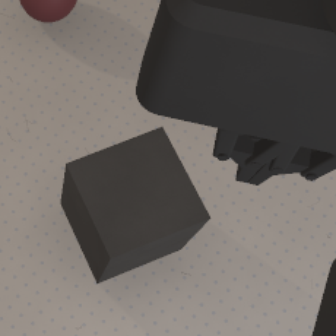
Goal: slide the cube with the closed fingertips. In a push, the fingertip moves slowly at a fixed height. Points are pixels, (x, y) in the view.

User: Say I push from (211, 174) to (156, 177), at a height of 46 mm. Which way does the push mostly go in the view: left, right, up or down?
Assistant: left

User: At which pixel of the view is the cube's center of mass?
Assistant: (127, 210)

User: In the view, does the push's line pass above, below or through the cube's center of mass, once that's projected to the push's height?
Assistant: Above it

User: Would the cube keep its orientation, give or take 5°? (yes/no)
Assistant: no
